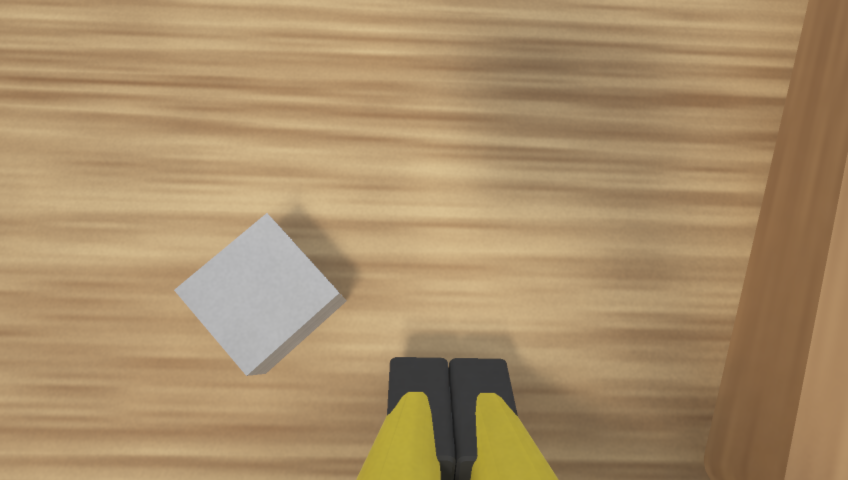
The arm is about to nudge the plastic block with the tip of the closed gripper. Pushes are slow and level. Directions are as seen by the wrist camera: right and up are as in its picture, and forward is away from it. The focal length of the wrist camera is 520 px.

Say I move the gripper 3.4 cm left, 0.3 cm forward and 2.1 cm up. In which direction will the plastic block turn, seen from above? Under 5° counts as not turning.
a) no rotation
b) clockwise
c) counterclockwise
c

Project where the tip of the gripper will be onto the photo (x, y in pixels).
[275, 263]

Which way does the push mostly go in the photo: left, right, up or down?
left

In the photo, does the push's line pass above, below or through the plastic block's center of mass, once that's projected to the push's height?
Above it
